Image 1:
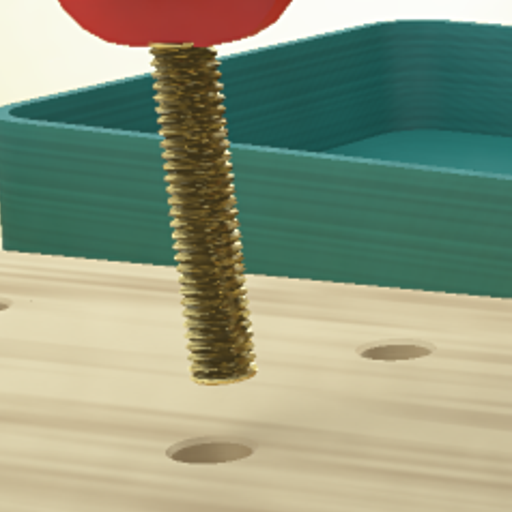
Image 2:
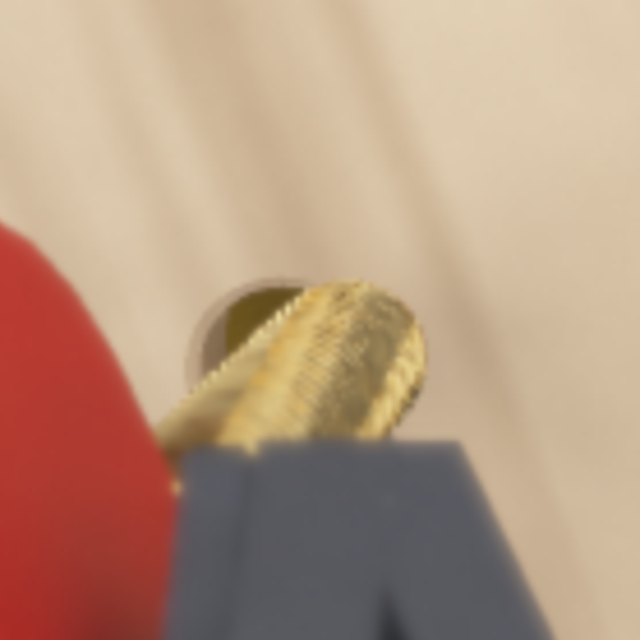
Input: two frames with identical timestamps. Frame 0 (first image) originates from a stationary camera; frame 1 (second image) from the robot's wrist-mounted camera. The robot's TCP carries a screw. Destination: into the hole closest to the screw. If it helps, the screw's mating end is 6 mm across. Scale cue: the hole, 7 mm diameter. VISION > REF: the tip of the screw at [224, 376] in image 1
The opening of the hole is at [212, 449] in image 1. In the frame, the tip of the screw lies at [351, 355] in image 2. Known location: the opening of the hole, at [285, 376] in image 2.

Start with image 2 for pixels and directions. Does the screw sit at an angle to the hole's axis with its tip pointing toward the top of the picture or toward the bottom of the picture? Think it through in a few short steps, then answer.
Tip at [351, 355]
30 mm back along its center line: [141, 580]
If it were straight, that would be at [172, 637]
The difference has a component of 57.0 px toward the top of the picture
At about 33.98 px/mm, that's 57.0 / 33.98 = 1.7 mm
Its tail end leans asin(1.7 / 30) = 3° that way, so its tip points toward the bottom of the picture
So: Down

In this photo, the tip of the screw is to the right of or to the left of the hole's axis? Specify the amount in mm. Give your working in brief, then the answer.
Tip at [351, 355], hole at [285, 376]
Gap along the axis ≈ 5.3 mm
Pushed straight in, it lands at [374, 318]
Its miss has a component of 91.8 px to the right
Scale that way ≈ 25.38 px/mm
Offset = 91.8 / 25.38 = 3.6 mm
So: 3.6 mm right

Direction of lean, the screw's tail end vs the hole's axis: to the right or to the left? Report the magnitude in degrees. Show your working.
Tip at [351, 355]
30 mm back along its center line: [141, 580]
If it were straight, that would be at [172, 637]
The difference has a component of 27.5 px to the left
At about 35.52 px/mm, that's 27.5 / 35.52 = 0.8 mm
Its tail end leans asin(0.8 / 30) = 2° that way, so its tip points to the right
So: 2 degrees left

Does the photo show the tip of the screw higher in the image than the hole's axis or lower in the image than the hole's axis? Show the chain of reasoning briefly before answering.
Tip at [351, 355], hole at [285, 376]
Gap along the axis ≈ 5.3 mm
Pushed straight in, it lands at [374, 318]
Its miss has a component of 57.8 px toward the top of the picture
Scale that way ≈ 24.8 px/mm
Offset = 57.8 / 24.8 = 2.3 mm
So: Higher

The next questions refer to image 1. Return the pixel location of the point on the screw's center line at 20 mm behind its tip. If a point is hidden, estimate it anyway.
[196, 152]

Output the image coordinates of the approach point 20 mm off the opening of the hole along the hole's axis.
[196, 225]

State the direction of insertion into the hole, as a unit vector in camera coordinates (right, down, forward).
[0.00, 0.95, 0.30]

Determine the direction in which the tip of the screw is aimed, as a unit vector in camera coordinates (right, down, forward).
[0.06, 0.96, 0.28]

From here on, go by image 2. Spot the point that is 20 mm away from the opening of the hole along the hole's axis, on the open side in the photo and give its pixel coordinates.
[171, 540]

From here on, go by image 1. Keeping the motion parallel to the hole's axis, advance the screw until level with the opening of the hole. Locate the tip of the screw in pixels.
[228, 434]
